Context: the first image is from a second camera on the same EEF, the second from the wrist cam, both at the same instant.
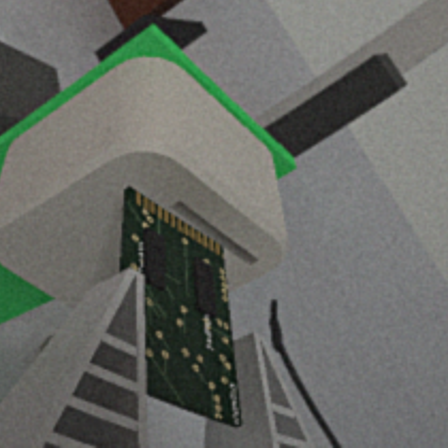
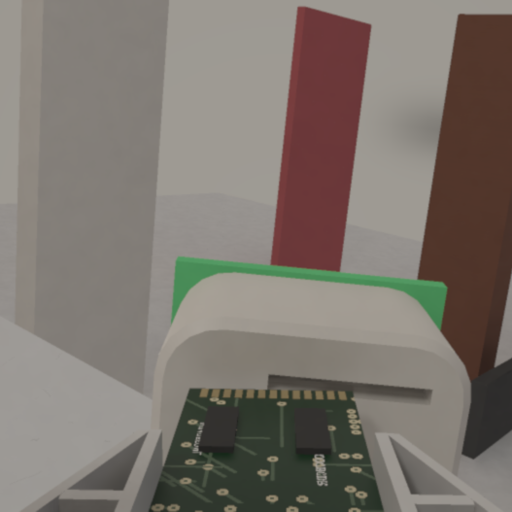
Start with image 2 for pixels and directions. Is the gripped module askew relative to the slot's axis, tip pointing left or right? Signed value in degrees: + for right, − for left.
0

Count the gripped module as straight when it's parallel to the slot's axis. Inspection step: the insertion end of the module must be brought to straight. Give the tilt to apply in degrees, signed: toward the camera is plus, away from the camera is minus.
2°

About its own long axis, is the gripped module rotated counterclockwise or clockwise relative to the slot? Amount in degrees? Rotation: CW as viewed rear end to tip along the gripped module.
Counterclockwise, 5°

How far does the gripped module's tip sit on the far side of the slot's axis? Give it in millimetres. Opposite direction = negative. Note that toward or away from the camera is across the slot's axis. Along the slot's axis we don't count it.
-3

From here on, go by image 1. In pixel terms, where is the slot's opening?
(216, 235)

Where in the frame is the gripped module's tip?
(175, 218)

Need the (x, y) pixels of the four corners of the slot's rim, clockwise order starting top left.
(169, 206), (179, 200), (259, 260), (249, 265)

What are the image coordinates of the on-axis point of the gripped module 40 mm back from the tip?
(180, 373)

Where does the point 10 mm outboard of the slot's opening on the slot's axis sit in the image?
(219, 267)

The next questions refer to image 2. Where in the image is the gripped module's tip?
(271, 393)

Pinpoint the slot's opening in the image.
(349, 389)

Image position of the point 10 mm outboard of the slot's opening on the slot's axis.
(356, 414)

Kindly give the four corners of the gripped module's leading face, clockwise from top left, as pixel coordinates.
(189, 387), (352, 390), (352, 399), (189, 396)

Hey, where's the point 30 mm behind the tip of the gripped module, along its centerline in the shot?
(268, 481)

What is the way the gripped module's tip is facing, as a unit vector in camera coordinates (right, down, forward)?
[0.00, -0.19, 0.98]

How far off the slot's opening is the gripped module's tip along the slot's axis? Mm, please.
4 mm

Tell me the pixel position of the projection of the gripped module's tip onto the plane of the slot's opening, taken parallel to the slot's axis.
(271, 383)

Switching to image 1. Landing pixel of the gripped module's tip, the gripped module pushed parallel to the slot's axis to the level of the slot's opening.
(175, 205)

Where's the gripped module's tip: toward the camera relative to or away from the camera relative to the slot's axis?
Toward

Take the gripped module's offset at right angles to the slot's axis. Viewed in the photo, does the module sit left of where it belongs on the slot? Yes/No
Yes

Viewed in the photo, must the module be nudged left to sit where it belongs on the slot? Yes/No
No
